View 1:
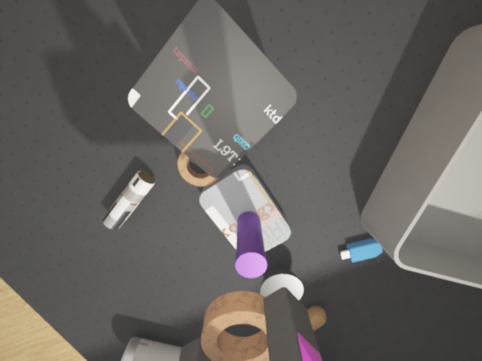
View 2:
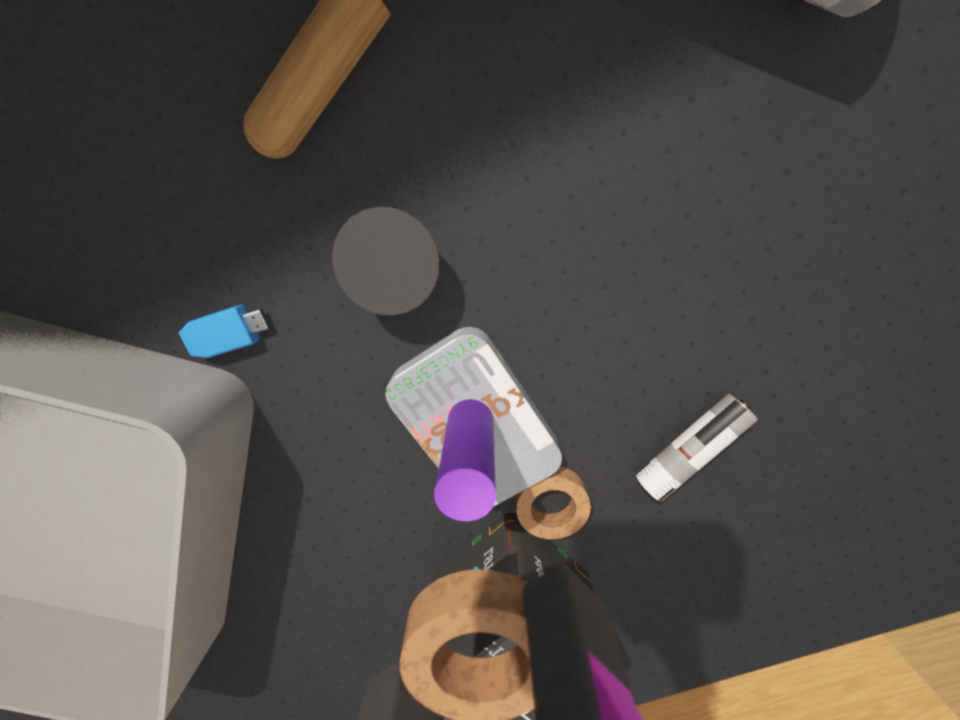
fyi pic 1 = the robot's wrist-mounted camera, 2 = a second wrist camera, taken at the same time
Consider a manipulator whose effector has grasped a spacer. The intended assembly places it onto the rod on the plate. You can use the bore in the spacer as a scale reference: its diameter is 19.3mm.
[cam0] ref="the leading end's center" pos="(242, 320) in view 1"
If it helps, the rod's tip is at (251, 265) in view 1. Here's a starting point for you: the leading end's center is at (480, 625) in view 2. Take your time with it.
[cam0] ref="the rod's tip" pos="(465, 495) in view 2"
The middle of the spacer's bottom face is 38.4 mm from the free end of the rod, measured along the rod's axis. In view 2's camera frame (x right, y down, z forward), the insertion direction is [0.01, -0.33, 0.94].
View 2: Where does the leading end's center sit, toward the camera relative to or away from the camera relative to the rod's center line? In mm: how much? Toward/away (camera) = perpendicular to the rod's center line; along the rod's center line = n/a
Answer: Away, 4.9 mm

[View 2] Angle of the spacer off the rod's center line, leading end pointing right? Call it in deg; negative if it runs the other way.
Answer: 0
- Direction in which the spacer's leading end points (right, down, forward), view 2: [0.01, -0.34, 0.94]
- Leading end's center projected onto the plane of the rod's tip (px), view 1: (242, 258)
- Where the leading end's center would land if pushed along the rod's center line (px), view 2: (482, 510)
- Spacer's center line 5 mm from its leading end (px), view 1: (242, 331)

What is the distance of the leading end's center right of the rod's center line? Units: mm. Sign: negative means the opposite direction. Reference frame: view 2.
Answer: +5.2

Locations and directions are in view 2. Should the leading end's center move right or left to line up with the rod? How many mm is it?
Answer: Left, 5.2 mm
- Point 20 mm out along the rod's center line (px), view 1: (252, 293)
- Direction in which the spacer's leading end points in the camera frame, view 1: [0.01, -0.34, 0.94]

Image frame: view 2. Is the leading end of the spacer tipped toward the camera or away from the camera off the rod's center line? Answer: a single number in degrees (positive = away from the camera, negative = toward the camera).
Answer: -1
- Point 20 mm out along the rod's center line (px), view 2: (461, 544)
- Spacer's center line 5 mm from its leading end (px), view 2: (480, 647)
